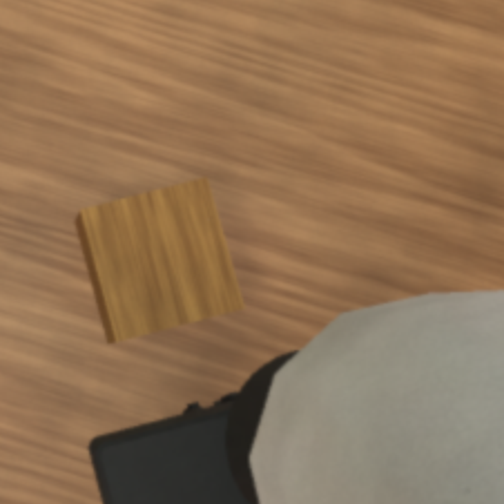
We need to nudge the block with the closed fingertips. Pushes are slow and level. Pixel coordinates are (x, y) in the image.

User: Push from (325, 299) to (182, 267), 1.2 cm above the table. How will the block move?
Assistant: It slides along with almost no turn.
